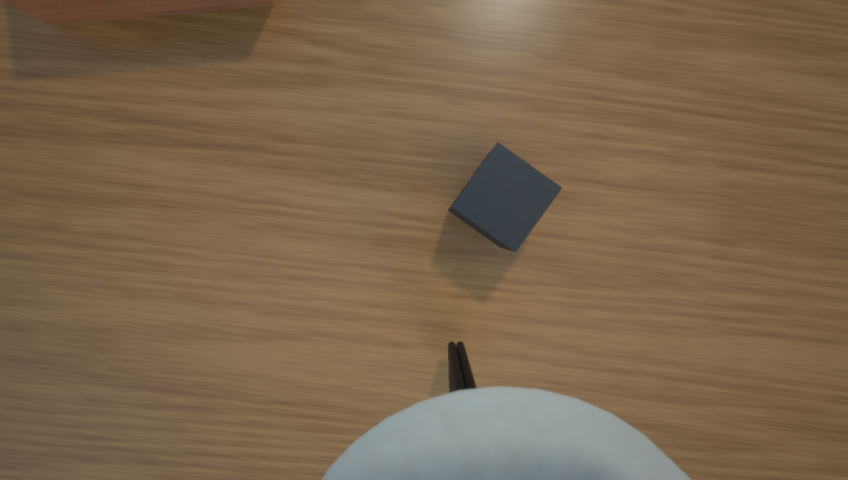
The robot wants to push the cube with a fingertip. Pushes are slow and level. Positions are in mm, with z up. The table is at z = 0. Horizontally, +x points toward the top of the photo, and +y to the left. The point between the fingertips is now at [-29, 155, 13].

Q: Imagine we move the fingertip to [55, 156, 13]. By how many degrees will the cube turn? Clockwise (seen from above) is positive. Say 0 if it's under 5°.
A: 38

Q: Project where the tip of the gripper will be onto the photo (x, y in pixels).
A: [454, 168]

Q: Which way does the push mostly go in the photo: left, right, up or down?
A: up

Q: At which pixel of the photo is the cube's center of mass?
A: [499, 200]

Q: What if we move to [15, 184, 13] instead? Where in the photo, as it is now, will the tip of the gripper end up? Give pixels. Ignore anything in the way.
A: [389, 262]

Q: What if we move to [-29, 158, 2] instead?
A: [448, 354]

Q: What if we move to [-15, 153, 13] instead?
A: [460, 331]
